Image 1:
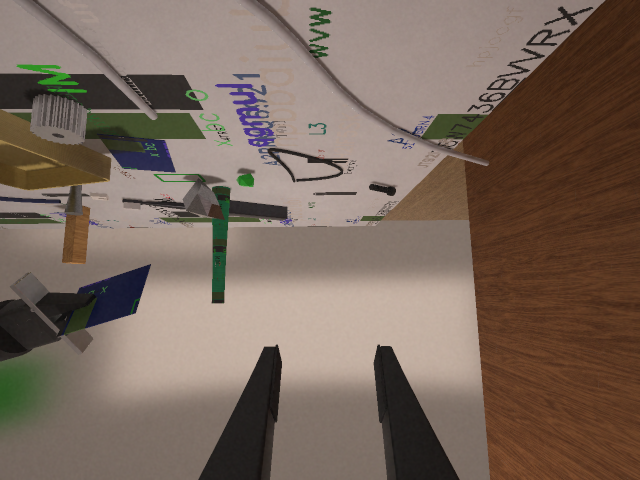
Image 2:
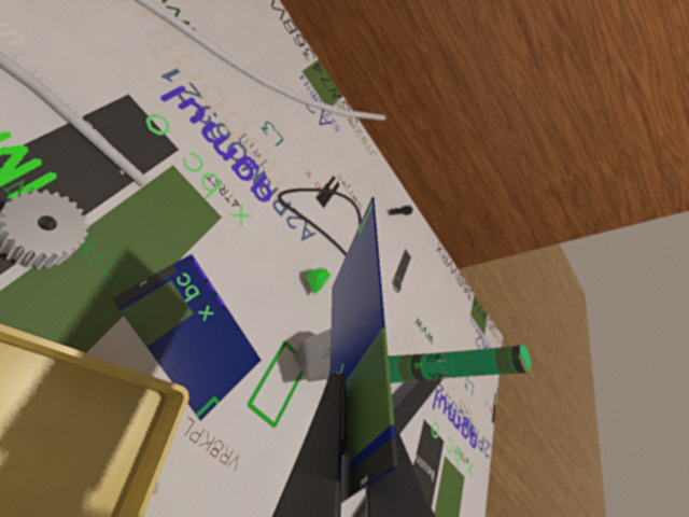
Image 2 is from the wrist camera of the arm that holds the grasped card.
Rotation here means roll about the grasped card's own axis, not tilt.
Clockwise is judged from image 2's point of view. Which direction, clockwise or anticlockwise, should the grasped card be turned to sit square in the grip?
anticlockwise
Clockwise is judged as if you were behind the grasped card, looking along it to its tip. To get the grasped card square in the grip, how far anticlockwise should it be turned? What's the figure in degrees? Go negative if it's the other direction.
17.7
